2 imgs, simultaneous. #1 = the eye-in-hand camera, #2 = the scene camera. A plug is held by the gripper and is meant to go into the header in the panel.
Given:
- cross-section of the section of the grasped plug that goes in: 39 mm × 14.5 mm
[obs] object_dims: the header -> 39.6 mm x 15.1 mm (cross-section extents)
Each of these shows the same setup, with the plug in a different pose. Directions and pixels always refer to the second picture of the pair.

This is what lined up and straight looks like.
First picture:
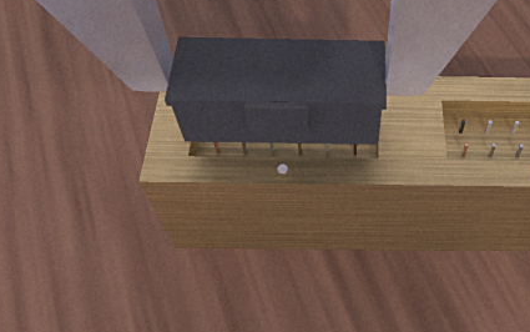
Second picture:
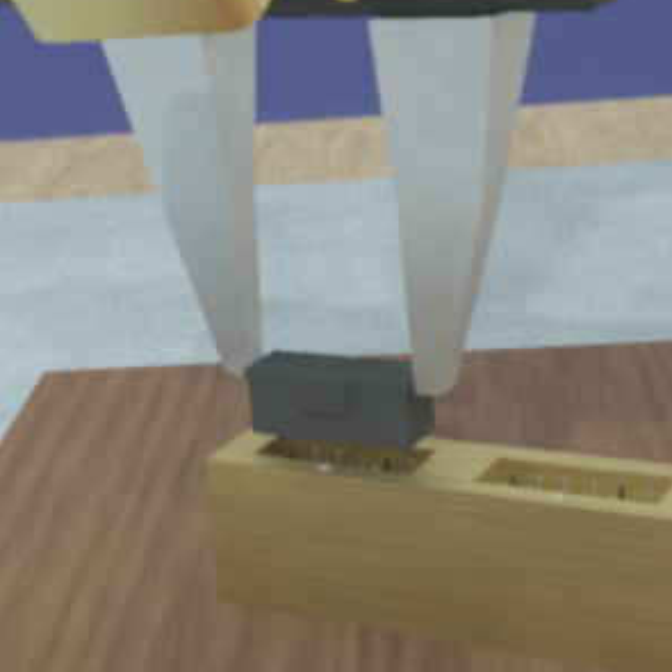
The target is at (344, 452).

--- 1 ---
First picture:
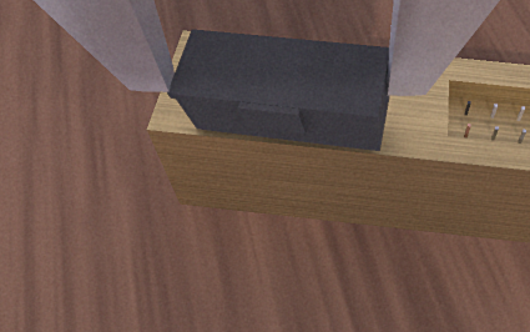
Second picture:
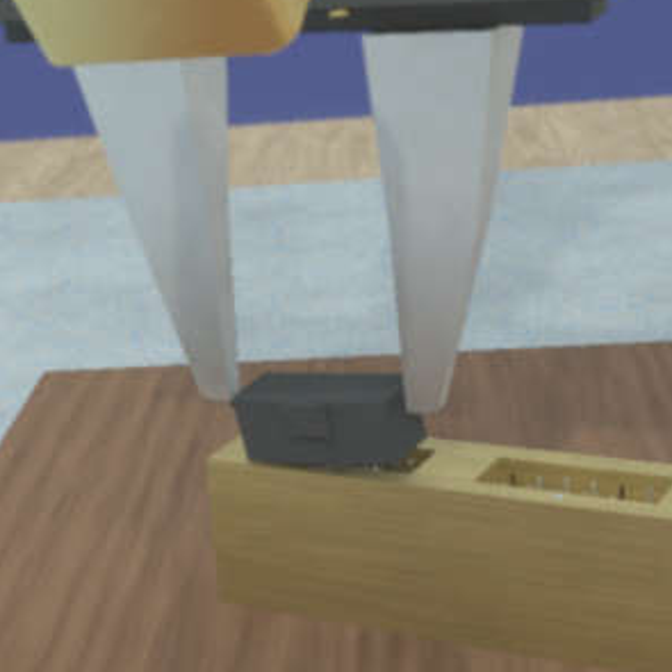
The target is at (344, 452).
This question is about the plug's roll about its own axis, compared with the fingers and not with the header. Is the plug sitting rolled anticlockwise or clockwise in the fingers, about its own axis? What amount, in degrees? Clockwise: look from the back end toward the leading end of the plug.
10 degrees clockwise
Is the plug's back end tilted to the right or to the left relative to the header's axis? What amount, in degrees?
9 degrees left
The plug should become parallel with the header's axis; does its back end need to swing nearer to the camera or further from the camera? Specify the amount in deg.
2 degrees further
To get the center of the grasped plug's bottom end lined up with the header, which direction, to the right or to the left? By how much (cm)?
0.18 cm right
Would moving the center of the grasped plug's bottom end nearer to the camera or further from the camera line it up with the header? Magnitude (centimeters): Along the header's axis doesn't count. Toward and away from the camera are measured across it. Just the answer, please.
0.67 cm further
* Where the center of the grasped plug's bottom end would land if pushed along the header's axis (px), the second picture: (337, 463)

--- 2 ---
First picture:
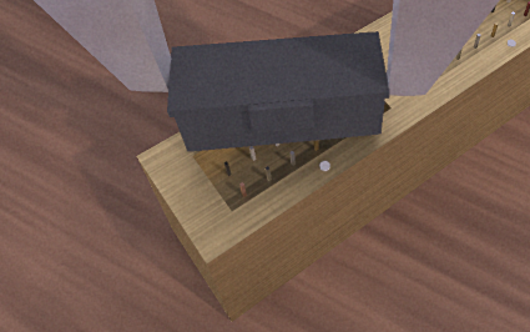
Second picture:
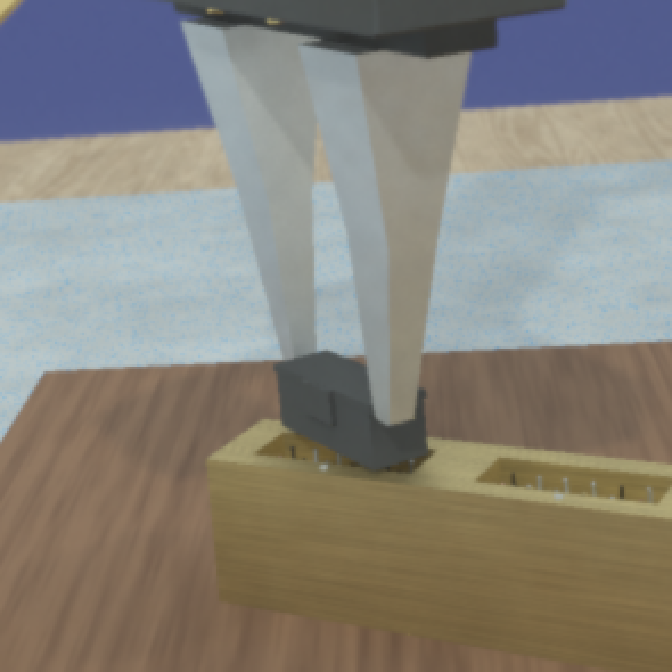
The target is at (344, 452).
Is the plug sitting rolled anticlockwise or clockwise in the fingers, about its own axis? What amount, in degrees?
7 degrees anticlockwise
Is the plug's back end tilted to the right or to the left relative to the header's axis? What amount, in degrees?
1 degree left
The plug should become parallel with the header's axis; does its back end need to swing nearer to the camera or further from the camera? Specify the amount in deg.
0 degrees
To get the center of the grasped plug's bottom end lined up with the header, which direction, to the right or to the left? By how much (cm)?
0.20 cm left
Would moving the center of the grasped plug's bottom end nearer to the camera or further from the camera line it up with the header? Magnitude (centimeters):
0.37 cm nearer
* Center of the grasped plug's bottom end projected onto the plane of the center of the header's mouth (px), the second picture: (353, 445)

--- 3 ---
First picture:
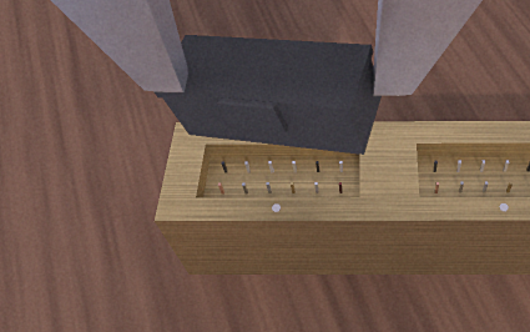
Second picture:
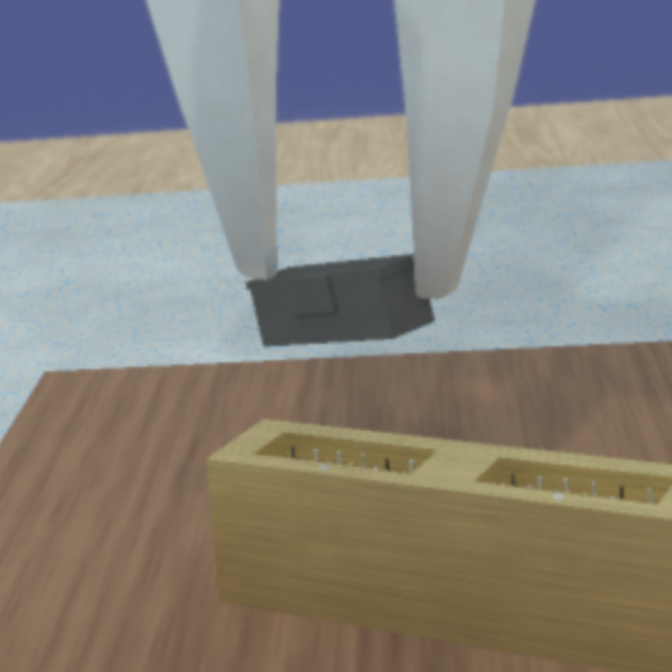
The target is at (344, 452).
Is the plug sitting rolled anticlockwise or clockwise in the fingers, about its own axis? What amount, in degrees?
15 degrees clockwise
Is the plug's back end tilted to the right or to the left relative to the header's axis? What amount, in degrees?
8 degrees left
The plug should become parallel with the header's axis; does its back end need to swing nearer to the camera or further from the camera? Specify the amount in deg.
8 degrees nearer
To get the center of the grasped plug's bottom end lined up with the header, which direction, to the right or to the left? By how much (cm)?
0.26 cm left
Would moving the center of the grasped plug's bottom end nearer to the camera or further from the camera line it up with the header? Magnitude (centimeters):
0.53 cm further
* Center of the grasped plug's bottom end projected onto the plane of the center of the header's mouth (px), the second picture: (356, 459)

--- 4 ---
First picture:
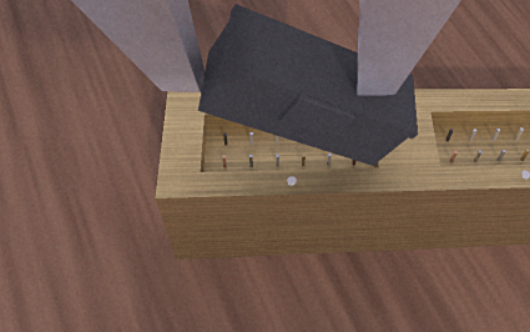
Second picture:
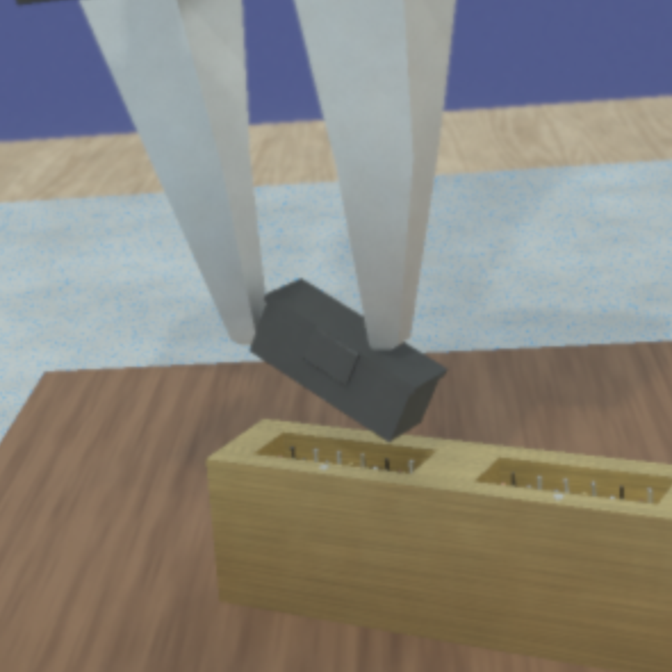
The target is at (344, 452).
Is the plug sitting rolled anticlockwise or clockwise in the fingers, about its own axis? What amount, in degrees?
1 degree anticlockwise
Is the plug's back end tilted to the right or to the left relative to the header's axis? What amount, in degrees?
23 degrees right
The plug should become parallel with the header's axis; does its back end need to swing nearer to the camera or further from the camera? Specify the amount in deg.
13 degrees further
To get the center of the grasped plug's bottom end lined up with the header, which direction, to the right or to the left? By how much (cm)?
0.13 cm right
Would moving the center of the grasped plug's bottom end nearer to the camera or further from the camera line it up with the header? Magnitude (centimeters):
0.24 cm further
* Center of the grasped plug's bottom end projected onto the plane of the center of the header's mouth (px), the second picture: (339, 456)

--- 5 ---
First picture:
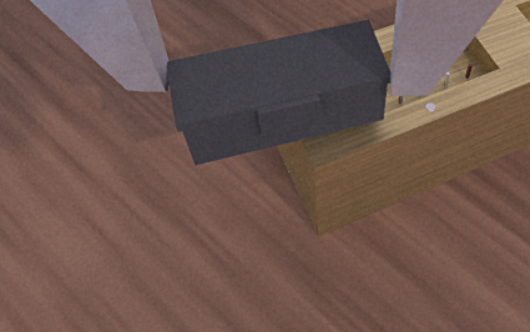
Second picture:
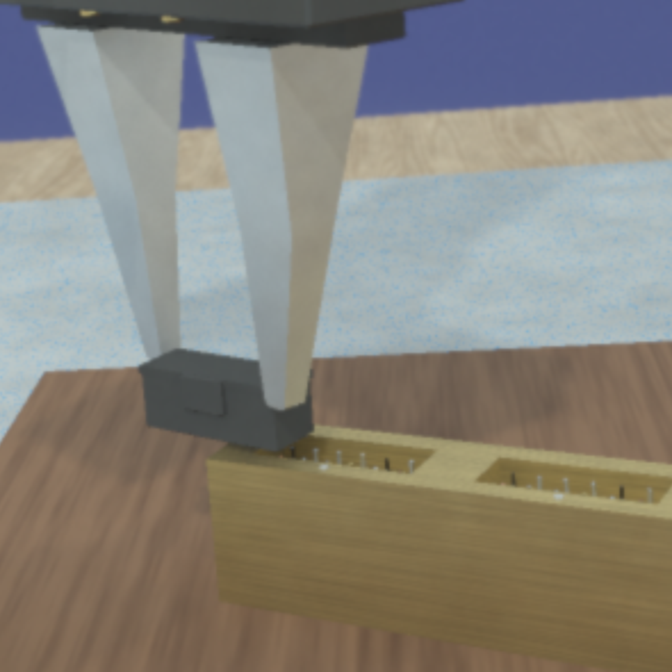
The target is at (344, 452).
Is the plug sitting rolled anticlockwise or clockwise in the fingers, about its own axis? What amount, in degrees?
17 degrees anticlockwise
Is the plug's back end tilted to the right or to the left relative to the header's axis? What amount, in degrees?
0 degrees
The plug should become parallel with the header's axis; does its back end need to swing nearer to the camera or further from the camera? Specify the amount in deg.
0 degrees
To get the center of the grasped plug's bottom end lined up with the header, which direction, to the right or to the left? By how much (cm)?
2.61 cm right
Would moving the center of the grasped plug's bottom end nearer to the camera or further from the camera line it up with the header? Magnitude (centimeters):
1.43 cm nearer
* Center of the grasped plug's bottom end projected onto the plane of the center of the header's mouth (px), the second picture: (230, 439)
